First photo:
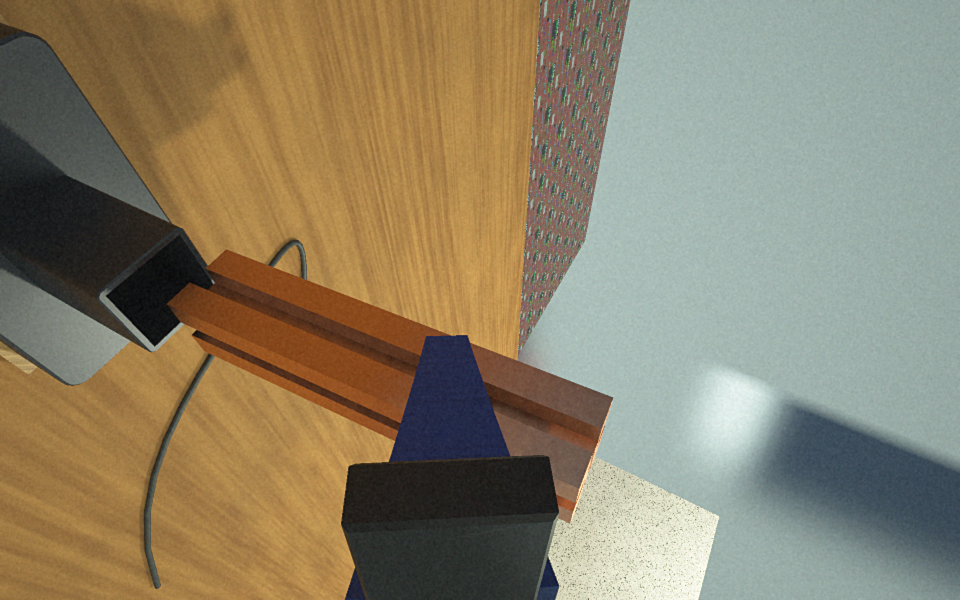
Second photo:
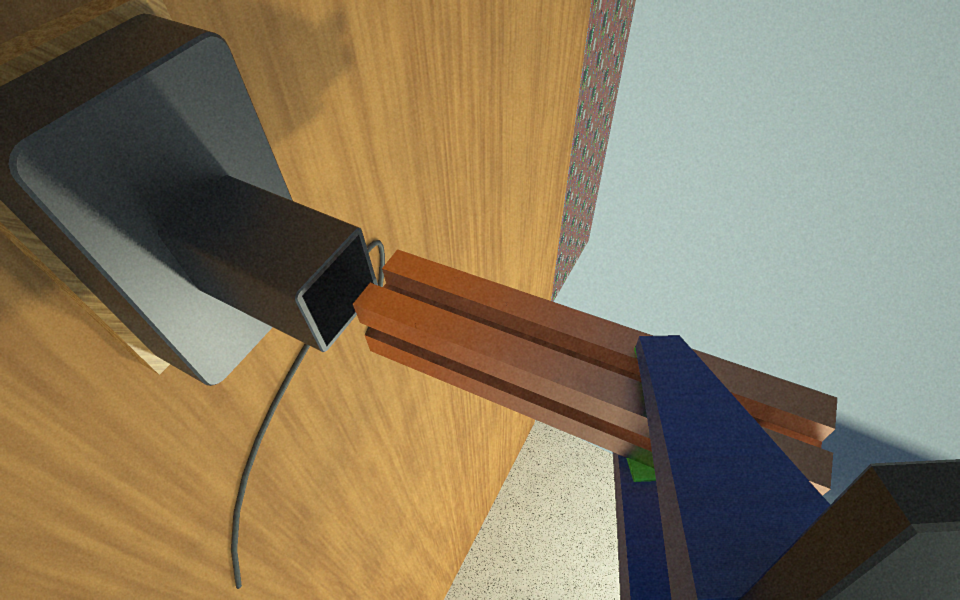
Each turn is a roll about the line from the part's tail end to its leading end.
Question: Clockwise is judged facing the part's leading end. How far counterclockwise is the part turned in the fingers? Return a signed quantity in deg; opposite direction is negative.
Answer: -9
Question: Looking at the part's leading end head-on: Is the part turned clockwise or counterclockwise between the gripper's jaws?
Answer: Clockwise
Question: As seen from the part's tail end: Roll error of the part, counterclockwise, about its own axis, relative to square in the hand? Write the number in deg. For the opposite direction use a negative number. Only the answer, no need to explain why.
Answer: 9
